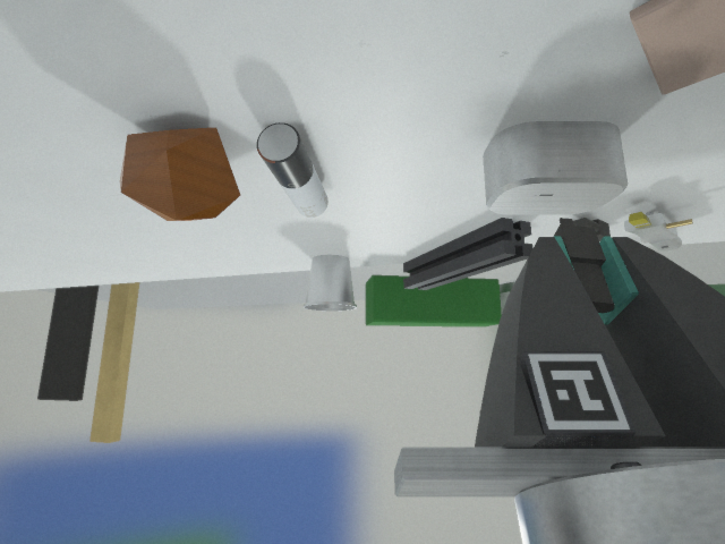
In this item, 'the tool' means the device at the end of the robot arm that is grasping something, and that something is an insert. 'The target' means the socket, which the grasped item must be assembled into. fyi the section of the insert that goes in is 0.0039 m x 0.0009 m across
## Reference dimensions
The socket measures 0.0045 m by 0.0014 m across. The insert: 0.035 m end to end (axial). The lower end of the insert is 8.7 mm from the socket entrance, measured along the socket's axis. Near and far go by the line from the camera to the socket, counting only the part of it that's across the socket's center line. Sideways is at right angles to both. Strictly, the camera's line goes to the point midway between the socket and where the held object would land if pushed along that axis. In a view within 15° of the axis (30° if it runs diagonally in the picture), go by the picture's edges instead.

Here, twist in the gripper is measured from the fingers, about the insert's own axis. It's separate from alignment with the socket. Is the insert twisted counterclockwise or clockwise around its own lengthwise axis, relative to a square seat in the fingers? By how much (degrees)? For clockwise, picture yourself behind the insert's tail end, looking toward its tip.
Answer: Unclear from this view: somewhere between 6 degrees clockwise and 33 degrees counterclockwise. I'd look again from closer, or from another side.
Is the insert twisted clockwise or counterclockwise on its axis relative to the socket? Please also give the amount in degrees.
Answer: Can't tell exactly from this view: somewhere between 22 degrees clockwise and 18 degrees counterclockwise. A closer look or another angle would help.
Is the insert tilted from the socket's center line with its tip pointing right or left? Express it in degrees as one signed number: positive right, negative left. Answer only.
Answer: -6
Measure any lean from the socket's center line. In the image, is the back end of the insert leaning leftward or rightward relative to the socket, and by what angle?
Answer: Rightward, 6°
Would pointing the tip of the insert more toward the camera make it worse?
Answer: No
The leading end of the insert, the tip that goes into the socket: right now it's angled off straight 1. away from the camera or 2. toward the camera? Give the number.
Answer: 1
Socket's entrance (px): (546, 195)
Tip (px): (565, 219)
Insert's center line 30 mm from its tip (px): (588, 291)
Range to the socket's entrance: 15.0 cm
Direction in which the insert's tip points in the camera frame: [0.11, -0.77, 0.63]
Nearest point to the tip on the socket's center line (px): (549, 219)
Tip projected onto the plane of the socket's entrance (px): (562, 194)
